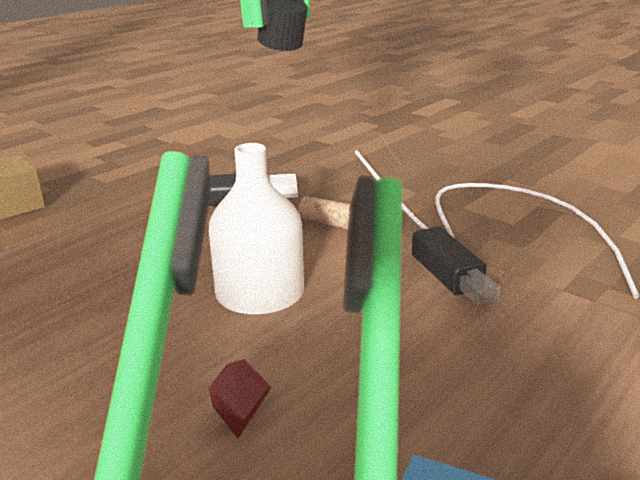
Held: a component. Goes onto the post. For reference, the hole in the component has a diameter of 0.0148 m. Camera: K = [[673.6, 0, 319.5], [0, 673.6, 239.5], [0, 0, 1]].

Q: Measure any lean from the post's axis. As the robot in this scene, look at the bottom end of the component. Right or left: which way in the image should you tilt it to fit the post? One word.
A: right
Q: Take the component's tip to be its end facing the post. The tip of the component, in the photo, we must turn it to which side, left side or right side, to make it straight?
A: right
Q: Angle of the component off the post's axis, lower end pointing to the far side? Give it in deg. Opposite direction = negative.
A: +12
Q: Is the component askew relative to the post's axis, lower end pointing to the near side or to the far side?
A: far side
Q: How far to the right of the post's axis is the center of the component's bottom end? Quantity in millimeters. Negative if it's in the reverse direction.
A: +15
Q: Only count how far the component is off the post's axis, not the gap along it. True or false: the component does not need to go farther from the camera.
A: True
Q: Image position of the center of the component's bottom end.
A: [280, 41]
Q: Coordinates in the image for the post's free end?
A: [250, 148]
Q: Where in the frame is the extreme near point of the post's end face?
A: [250, 153]
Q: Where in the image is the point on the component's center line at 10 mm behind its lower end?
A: [282, 17]
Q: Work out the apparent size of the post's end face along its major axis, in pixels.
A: 31
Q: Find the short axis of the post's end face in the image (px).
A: 11
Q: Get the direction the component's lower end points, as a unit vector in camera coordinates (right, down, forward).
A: [-0.14, 0.77, 0.63]
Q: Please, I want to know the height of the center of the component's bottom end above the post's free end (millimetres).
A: 41
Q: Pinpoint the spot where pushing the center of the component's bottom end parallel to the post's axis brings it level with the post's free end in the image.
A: [284, 138]
